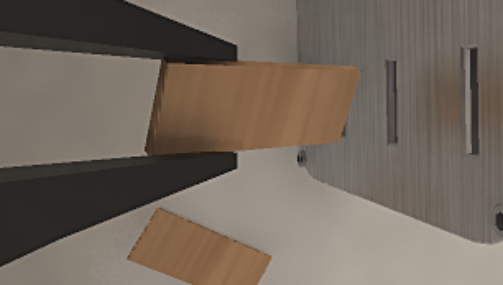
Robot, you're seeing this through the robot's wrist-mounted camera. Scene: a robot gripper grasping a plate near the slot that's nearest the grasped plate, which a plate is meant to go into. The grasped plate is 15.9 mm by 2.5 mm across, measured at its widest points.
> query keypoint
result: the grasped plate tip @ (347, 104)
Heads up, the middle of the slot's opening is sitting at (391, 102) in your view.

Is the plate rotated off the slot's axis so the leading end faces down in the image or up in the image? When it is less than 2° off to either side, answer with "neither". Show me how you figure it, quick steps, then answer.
Leading end at (347, 104)
30 mm back along its center line: (205, 107)
If it were straight, that would be at (186, 108)
The difference has a component of 0.1 px up in the image
At about 5.95 px/mm, that's 0.1 / 5.95 = 0.0 mm
Its tail end leans asin(0.0 / 30) = 0° that way
=> neither

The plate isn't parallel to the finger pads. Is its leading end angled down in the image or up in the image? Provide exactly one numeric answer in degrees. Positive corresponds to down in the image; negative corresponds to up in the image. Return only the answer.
-1

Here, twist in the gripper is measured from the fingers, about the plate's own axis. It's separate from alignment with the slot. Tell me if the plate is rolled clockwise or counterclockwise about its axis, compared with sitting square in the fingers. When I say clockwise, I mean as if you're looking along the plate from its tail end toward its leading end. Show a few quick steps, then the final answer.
Across its leading end, its midline runs from (336, 139) to (358, 68)
Square in the fingers, that would run from (347, 143) to (346, 65)
So it's rolled about 26° clockwise
=> clockwise

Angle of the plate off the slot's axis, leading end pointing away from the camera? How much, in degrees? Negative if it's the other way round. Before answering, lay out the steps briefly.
If it were straight, the plate would be seen about 69° from end-on
It's seen about 49° from end-on
Its tail end leans 69 - 49 = 20° closer to the camera, so its leading end points farther from the camera
=> 20

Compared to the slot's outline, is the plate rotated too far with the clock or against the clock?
with

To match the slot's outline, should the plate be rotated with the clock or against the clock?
against

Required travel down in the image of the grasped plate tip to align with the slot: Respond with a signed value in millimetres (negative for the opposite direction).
-0.4

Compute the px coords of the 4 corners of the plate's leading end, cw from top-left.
(354, 66), (362, 71), (339, 141), (332, 136)

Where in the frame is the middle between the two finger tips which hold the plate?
(222, 107)

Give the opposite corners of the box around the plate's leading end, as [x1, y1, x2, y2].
[332, 66, 362, 141]

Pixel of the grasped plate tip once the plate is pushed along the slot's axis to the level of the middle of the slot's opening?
(387, 103)
